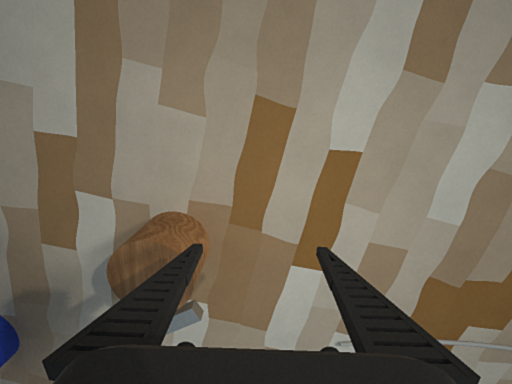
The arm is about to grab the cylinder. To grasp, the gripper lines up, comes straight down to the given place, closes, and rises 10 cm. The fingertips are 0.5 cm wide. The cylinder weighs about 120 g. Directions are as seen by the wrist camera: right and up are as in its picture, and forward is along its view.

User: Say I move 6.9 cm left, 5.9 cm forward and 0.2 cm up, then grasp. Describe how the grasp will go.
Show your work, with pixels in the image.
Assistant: Open fingertips: (137, 227) and (213, 229)
Their height above the table: 3.3 cm
Way in: clear.
The fingers overlap it by 2.2 cm from their tips.
They only catch its edge, so the first finger pushes it aside.
Answer: A finger catches its edge, and pushes it aside.

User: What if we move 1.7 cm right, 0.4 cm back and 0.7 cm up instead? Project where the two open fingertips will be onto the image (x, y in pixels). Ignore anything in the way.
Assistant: (232, 237) and (349, 240)

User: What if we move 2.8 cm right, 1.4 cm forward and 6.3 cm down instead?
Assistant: (252, 343) and (354, 346)

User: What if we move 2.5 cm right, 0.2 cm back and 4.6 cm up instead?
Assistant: (247, 166) and (363, 168)

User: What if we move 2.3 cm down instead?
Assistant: (202, 288) and (316, 291)

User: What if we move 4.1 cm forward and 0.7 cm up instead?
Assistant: (215, 225) and (301, 227)

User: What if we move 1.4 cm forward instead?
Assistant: (208, 242) and (310, 244)

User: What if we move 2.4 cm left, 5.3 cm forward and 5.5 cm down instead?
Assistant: (188, 299) and (268, 302)
